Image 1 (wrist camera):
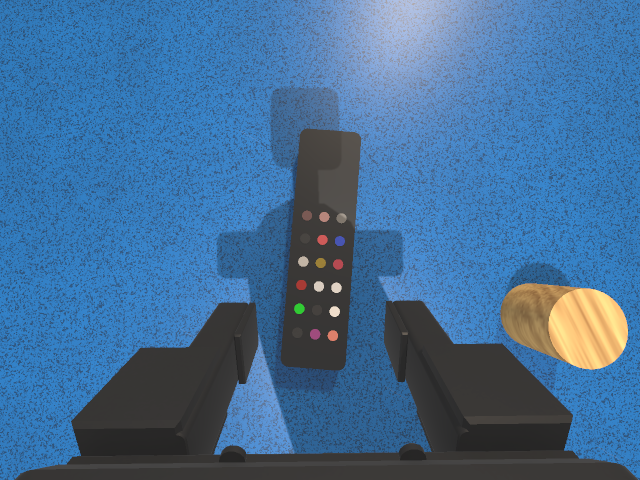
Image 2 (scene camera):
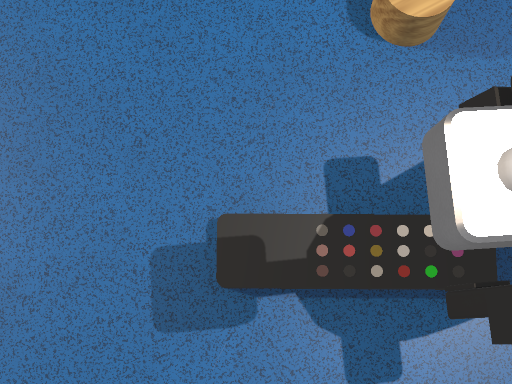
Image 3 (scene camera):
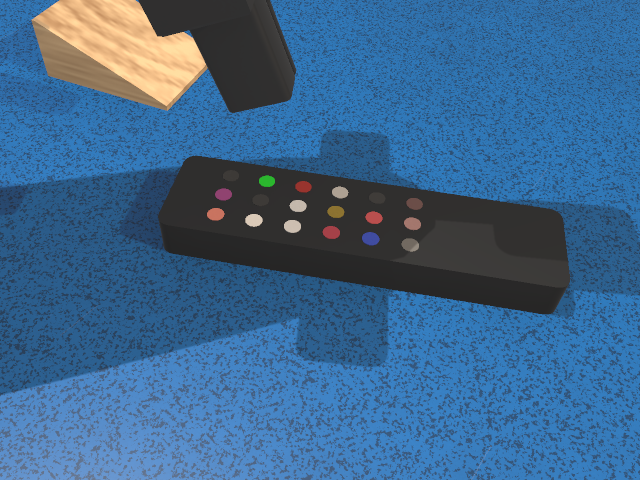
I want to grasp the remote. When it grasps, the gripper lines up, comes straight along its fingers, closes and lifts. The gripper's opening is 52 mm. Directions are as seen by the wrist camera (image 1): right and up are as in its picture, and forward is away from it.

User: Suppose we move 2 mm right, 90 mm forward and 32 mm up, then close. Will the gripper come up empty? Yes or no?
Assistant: No
